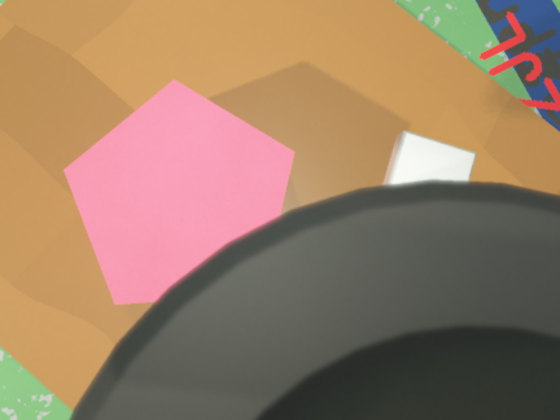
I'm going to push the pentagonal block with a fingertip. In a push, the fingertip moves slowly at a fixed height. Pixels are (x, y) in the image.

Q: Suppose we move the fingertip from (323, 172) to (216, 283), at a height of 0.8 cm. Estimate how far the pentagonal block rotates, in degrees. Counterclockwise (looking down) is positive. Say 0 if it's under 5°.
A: -22
